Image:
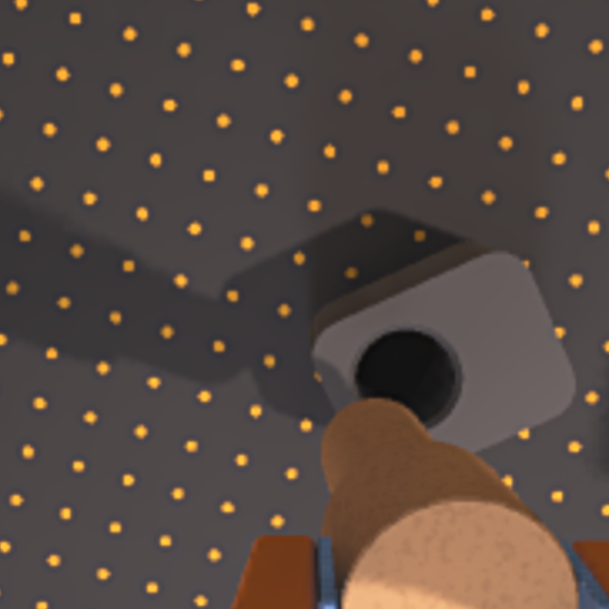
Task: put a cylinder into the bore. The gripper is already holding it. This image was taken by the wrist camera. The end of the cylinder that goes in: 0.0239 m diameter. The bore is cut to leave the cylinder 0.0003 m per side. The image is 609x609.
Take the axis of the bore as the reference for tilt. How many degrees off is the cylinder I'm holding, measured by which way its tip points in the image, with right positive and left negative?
-4°
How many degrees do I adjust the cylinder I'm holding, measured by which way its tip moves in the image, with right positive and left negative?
4°
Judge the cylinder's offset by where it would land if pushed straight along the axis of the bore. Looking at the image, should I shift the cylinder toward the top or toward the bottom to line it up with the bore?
Shift it toward the top of the image.
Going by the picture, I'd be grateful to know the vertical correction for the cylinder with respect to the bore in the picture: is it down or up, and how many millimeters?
Up, 10.8 mm
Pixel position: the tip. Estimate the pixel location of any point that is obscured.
(373, 449)
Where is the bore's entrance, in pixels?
(405, 380)
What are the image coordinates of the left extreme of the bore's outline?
(355, 379)
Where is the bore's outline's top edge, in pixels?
(406, 330)
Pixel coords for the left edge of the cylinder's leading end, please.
(328, 449)
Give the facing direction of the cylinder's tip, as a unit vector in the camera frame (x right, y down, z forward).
[-0.03, -0.18, 0.98]
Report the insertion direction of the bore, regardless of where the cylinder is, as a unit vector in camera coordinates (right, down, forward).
[0.03, -0.19, 0.98]
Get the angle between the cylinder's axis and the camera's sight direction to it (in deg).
16
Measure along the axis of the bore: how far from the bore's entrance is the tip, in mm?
Can't tell exactly when looking along the axis: probably 15 to 41 mm. A look from the side would settle it.
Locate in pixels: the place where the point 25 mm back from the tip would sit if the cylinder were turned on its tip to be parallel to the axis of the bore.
(381, 481)
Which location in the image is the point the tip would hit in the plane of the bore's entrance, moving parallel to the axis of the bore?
(366, 422)
